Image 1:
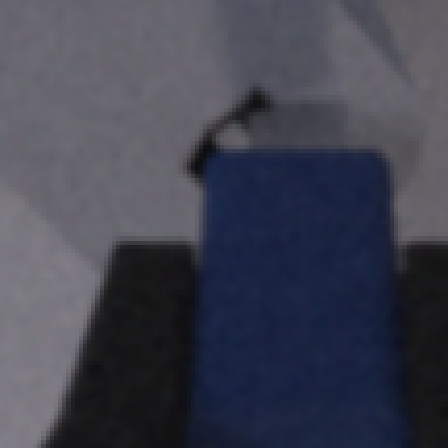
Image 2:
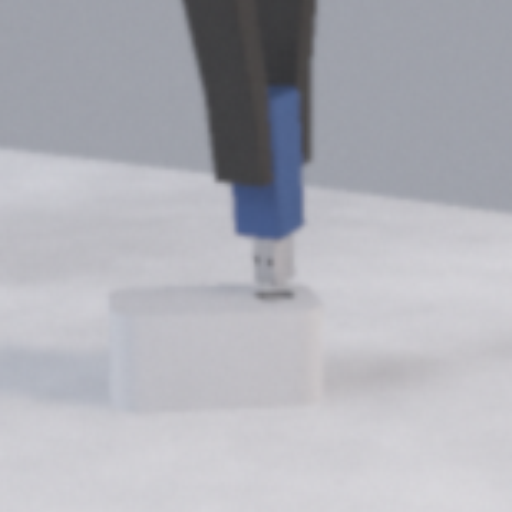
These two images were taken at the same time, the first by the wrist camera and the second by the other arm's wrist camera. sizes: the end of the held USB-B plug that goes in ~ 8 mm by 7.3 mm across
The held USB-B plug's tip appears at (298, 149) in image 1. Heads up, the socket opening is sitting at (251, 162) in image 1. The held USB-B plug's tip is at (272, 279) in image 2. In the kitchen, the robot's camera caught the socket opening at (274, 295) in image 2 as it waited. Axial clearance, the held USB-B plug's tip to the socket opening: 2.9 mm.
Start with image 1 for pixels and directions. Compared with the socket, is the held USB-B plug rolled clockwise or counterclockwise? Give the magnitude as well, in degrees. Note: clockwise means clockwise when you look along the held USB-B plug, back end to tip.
38° clockwise
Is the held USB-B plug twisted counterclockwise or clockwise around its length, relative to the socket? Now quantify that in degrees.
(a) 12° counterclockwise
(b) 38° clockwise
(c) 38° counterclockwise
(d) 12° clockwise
b
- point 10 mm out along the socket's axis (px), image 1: (268, 225)
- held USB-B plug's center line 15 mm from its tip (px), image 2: (269, 218)
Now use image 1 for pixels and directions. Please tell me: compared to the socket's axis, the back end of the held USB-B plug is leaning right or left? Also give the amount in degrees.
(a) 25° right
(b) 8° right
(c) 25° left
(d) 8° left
d
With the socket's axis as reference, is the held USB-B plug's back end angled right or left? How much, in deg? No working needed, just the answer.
8° left
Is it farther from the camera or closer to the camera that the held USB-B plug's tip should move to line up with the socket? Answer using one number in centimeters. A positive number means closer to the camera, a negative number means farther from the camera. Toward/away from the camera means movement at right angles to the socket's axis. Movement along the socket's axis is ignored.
-0.15
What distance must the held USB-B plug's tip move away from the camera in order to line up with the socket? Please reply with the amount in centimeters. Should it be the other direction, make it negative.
+0.15
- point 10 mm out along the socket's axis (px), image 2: (275, 253)
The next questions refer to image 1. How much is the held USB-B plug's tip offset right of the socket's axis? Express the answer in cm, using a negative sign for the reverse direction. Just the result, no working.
+0.37
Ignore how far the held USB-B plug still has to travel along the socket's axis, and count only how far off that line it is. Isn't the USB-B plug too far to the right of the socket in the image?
Yes
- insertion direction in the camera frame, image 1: [-0.16, -0.51, 0.84]
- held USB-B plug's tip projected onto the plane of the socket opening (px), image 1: (293, 132)
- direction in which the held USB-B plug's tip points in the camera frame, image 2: [0.06, 0.94, 0.34]
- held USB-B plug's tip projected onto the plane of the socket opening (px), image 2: (272, 291)
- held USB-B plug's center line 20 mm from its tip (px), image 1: (298, 285)
